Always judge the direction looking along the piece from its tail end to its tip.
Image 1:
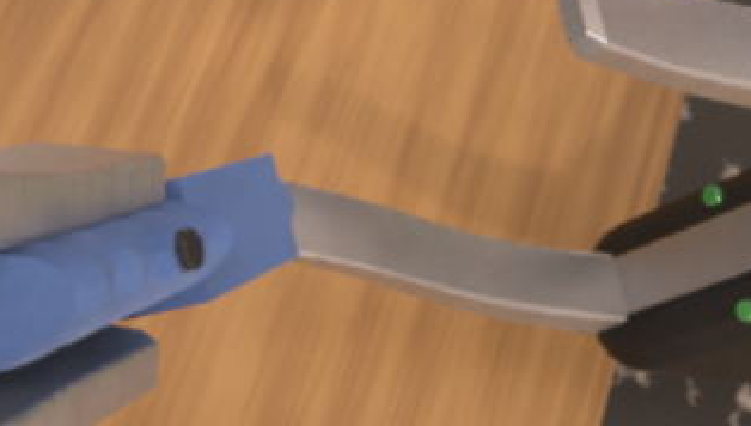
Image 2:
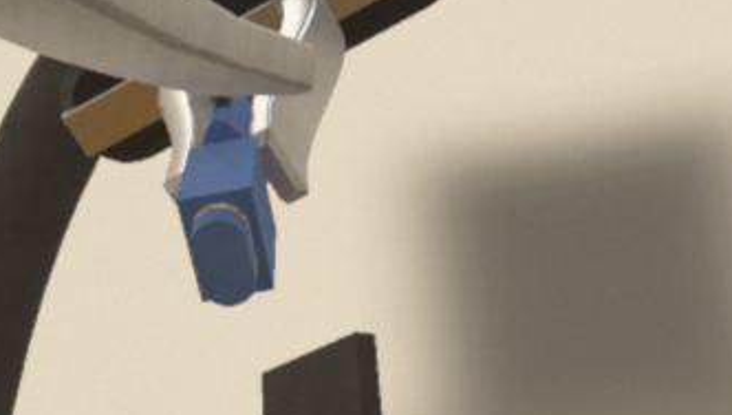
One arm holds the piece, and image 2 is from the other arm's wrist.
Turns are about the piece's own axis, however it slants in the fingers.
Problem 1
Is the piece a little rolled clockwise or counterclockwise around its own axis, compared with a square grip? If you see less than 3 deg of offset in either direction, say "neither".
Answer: counterclockwise

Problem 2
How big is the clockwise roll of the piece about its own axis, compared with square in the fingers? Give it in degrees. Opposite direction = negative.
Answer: -19
